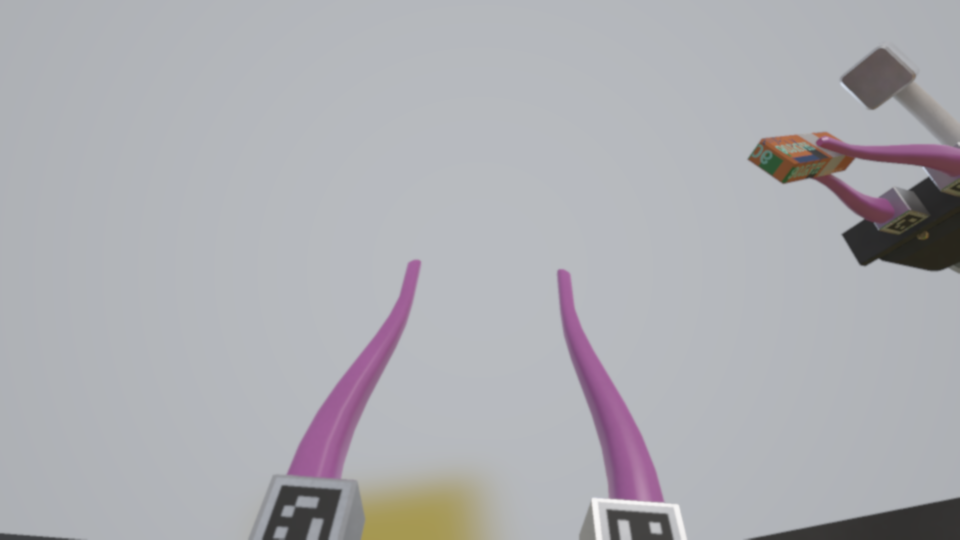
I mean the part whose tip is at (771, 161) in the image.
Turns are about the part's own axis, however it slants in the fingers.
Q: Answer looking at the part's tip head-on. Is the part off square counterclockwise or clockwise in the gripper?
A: Counterclockwise
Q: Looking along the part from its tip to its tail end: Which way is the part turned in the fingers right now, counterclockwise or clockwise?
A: Counterclockwise
